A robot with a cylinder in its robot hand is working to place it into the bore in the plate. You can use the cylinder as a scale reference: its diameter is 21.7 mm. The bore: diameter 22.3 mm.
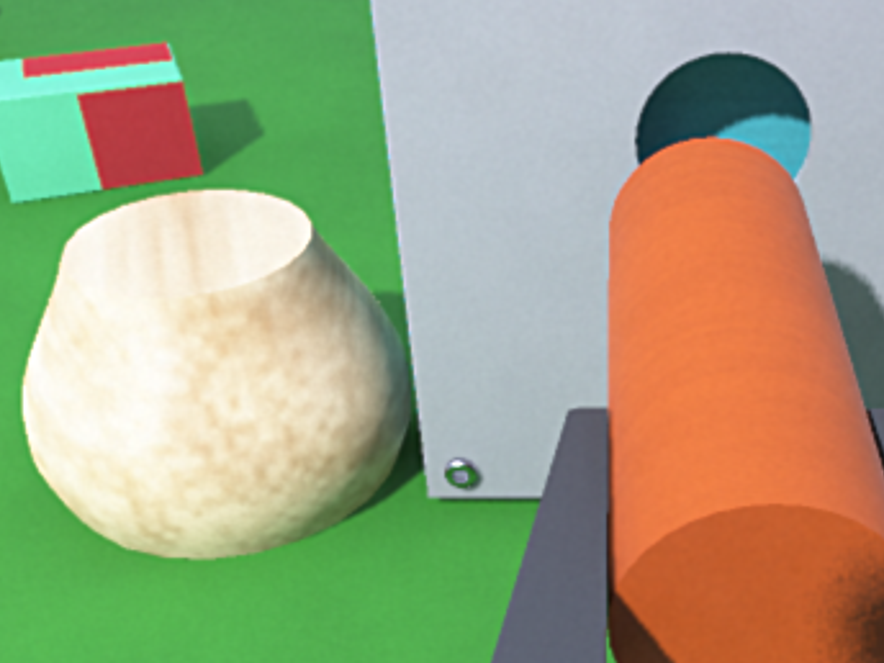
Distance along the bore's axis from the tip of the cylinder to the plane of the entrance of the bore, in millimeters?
25 mm
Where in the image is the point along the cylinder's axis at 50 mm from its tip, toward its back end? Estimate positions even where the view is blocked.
(748, 520)
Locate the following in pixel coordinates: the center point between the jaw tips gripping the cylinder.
(736, 426)
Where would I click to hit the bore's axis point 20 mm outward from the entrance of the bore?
(736, 210)
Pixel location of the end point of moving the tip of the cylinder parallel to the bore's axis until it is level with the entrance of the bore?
(695, 143)
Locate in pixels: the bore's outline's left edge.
(636, 157)
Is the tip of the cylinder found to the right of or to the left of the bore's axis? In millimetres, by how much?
left, 4 mm
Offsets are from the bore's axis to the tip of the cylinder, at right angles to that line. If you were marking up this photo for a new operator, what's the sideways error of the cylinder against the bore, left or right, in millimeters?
Left, 4 mm
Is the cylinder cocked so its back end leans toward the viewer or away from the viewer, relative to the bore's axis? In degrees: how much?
0°
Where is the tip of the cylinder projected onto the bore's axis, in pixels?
(740, 231)
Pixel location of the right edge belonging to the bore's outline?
(812, 125)
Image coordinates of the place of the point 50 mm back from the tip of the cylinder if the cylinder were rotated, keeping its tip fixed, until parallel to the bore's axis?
(745, 522)
